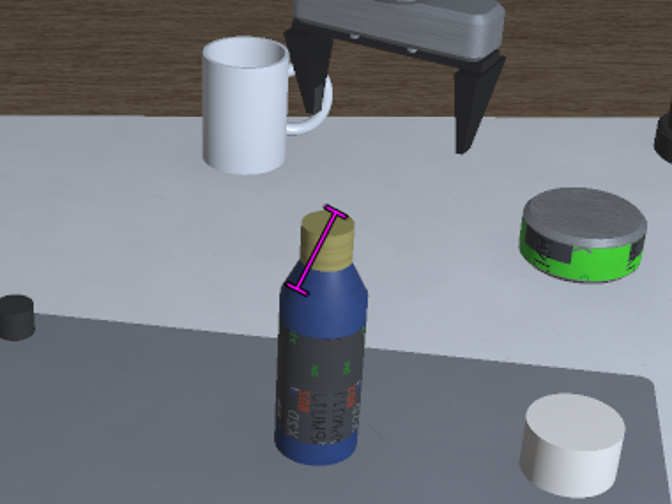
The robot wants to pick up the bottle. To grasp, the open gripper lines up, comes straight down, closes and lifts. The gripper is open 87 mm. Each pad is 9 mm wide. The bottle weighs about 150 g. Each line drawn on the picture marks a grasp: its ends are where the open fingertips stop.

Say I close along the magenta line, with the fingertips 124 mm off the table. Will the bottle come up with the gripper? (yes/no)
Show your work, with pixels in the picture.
Open fingertips: [296, 288] and [335, 212]
Way in: clear.
The fingers overlap it by 17 mm from their tips.
Width at the pads: 27 mm
Once gripped, the pads press on it about 5° from head-on.
Weight: about 150 g
Center of mass: [320, 351], 5 mm horizontally from the middle of where it's gripped
The pads can hold that.
Answer: yes
